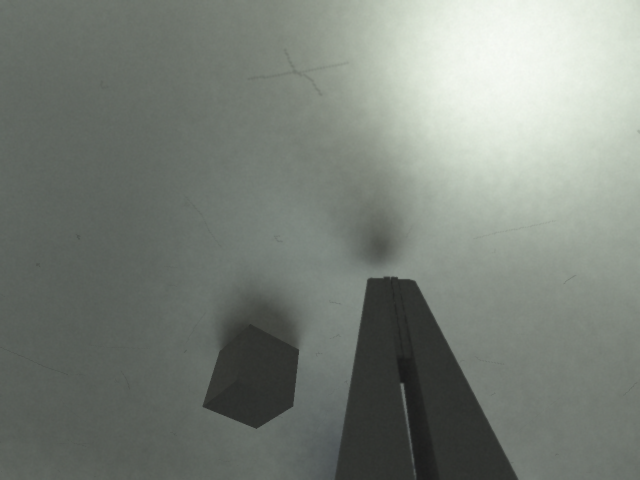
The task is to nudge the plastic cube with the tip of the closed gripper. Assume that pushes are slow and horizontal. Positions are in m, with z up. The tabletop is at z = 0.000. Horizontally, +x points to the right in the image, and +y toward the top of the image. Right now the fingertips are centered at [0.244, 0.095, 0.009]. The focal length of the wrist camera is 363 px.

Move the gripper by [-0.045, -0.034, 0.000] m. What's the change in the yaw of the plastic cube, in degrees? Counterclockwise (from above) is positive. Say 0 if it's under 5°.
39

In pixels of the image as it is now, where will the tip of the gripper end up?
[239, 357]

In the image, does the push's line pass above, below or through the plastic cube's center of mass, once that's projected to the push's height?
Above it

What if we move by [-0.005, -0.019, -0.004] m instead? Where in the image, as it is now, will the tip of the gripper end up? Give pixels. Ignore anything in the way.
[363, 322]
